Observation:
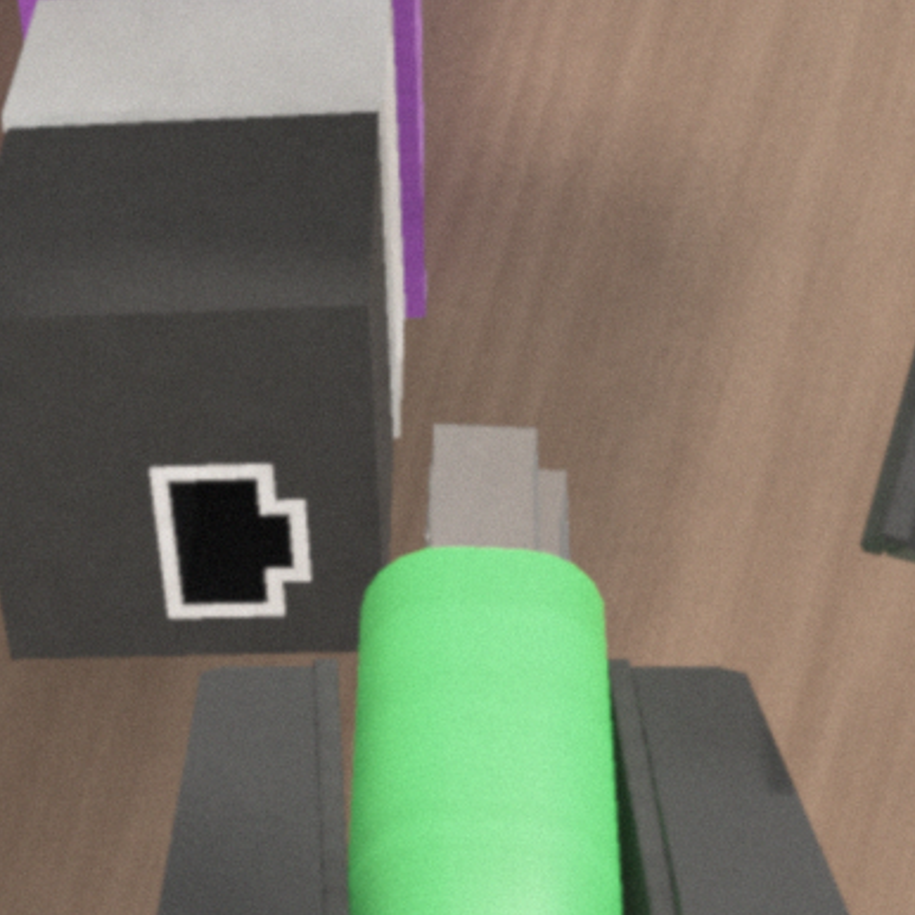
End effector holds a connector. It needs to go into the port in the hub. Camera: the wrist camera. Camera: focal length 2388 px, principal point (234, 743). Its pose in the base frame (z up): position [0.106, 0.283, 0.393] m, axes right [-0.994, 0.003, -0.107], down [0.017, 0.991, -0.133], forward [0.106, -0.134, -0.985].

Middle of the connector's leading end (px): (478, 494)
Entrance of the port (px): (218, 542)
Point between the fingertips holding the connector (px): (466, 710)
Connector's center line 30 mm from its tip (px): (479, 818)
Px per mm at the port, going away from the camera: 10.6
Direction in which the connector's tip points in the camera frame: [0.07, -0.69, 0.72]
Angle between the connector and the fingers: 4.6°
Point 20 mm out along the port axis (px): (197, 712)
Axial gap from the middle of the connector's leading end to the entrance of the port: 15.7 mm
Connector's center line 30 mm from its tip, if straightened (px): (483, 799)
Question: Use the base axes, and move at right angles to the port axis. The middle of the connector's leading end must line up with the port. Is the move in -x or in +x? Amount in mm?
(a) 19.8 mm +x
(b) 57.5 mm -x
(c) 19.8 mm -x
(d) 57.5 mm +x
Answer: a
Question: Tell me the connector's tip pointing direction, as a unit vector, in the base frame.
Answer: [-0.01, -0.78, -0.62]
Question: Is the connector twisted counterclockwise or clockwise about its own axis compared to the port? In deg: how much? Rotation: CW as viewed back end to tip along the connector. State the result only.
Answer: Clockwise, 4.9°
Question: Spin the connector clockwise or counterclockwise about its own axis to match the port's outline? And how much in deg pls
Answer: Counterclockwise, 4.9°
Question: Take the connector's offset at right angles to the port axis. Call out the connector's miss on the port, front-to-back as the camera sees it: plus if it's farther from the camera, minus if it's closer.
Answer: -16.7 mm
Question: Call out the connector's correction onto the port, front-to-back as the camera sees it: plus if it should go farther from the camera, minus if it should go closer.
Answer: +16.7 mm
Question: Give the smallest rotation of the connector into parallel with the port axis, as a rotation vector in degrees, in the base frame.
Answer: [3, 0, 0]
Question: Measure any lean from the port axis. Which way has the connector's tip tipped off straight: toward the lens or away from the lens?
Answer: Toward the lens, by 3.0°.
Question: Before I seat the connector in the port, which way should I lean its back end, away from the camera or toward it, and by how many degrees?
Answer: Toward the camera, by 3.0 degrees.
